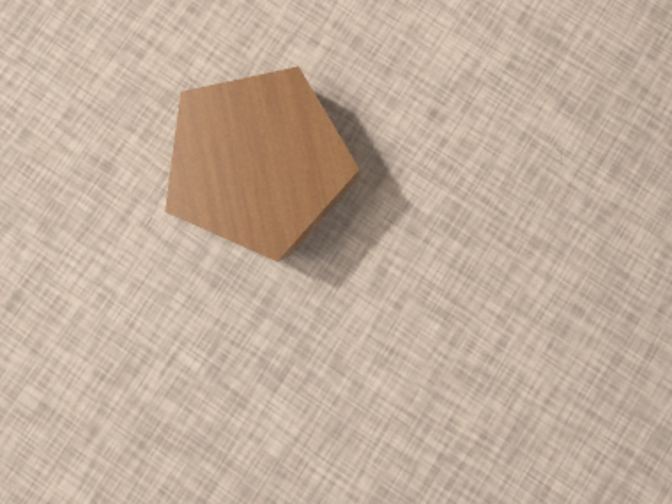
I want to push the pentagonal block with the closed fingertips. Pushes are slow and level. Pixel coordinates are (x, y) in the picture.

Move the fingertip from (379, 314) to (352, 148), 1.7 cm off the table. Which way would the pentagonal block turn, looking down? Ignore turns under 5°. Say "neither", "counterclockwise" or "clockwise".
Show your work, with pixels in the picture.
In the picture, it goes mostly up.
The center of mass is at (263, 164).
The push's line passes right of the center of mass.
Pushing up, right of the center of mass, turns it counterclockwise.
Answer: counterclockwise
